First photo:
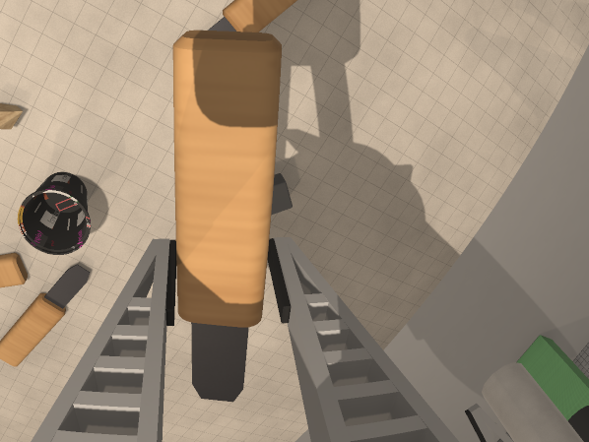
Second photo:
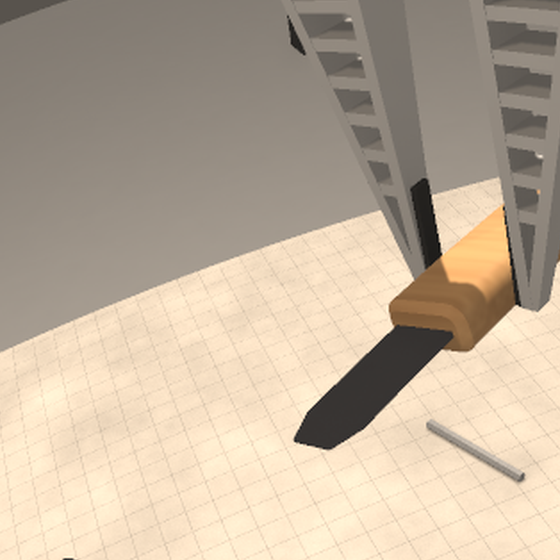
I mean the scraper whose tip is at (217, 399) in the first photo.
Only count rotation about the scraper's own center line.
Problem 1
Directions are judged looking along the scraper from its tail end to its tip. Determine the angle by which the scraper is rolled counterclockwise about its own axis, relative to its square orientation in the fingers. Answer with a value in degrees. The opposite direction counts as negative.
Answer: -10

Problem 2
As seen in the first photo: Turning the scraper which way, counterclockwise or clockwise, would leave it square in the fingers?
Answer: Counterclockwise

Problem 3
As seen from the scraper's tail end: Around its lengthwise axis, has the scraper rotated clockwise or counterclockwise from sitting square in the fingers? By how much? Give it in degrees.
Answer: 10° clockwise
